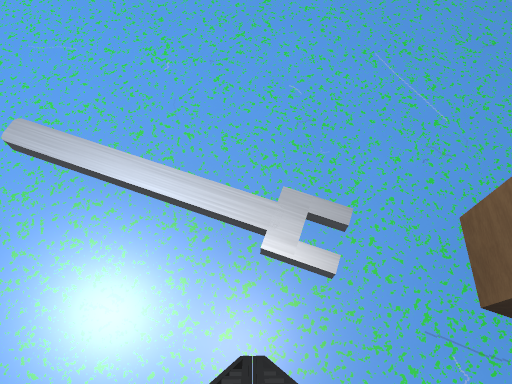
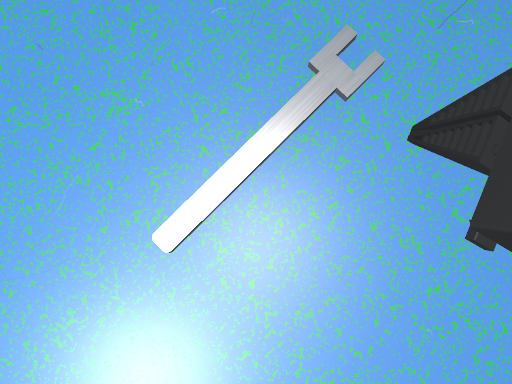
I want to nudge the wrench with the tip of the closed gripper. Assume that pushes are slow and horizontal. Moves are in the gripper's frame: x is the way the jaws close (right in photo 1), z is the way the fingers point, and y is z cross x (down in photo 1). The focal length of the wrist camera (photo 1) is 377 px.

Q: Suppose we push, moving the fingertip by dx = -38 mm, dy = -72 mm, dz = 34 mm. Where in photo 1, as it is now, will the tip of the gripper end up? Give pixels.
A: (164, 165)

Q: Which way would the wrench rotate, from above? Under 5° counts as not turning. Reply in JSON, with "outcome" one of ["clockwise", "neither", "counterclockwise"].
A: {"outcome": "neither"}
